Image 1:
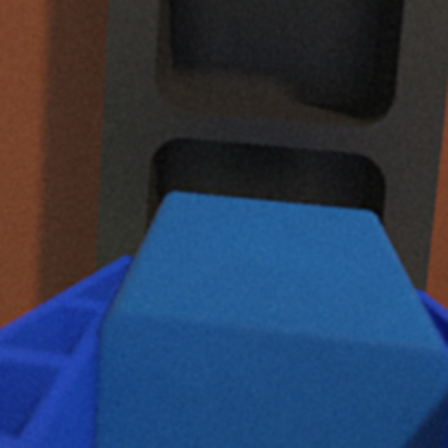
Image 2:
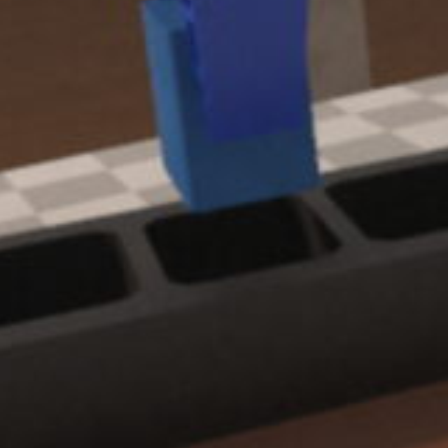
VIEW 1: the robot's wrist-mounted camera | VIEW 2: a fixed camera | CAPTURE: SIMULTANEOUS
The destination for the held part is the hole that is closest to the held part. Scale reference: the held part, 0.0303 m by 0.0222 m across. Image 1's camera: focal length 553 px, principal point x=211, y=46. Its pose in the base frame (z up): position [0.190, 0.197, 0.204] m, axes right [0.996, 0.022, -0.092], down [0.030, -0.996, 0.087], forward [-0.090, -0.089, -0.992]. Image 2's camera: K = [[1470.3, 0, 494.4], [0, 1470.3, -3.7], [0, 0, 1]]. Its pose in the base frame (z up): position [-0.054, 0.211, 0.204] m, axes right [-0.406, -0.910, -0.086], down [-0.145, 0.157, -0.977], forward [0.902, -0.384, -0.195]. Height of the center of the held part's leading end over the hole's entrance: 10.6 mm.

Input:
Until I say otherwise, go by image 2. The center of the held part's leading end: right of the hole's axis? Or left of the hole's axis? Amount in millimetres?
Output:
right, 1.3 mm
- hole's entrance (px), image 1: x=261, y=235
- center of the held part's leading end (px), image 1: x=263, y=276
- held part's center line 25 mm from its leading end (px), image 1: x=264, y=404
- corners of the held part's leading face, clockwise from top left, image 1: x=163, y=190, x=379, y=212, x=364, y=362, x=154, y=337
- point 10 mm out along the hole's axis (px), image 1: x=261, y=264
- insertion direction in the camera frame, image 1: [0.09, -0.09, 0.99]
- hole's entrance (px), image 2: x=239, y=235
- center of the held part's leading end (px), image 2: x=239, y=175
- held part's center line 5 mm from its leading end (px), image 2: x=236, y=148
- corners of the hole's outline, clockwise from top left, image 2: x=138, y=221, x=295, y=189, x=350, y=251, x=171, y=290
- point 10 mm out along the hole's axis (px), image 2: x=232, y=181
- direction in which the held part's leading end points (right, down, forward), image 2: [0.09, 0.98, 0.19]
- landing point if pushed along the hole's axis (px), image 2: x=246, y=233
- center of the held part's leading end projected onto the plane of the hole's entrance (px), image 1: x=263, y=244
